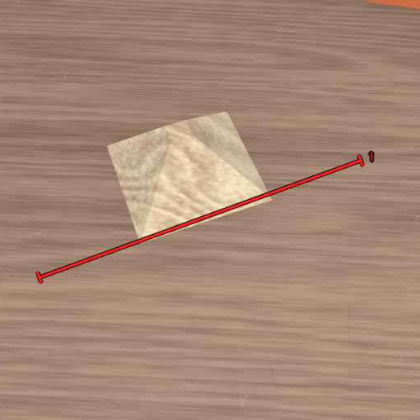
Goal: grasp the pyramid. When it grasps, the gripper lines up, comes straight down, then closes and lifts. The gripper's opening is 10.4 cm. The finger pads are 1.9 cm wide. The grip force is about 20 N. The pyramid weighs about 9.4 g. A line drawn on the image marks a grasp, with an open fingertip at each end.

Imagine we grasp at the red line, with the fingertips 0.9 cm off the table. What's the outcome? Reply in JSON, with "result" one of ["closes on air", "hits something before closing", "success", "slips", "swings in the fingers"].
{"result": "closes on air"}
